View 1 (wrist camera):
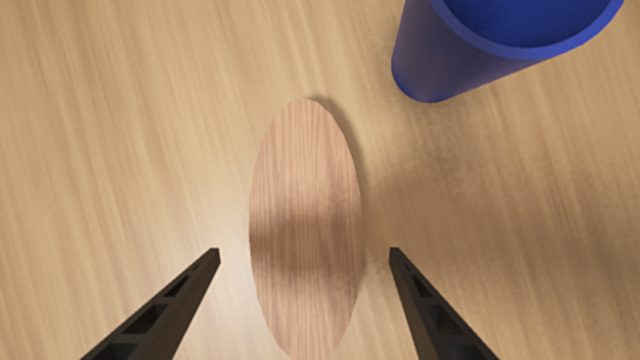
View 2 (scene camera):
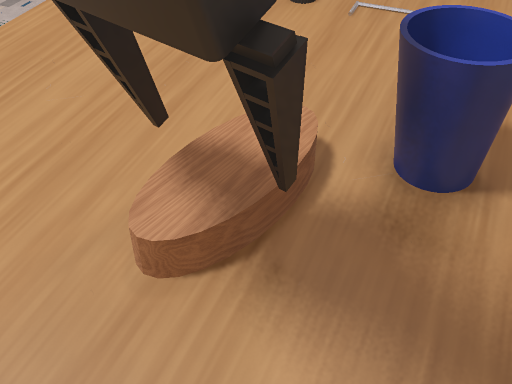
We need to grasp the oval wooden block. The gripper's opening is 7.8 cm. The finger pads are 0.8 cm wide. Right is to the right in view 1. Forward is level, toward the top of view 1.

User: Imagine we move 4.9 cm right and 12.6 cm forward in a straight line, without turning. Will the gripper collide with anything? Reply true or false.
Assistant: true
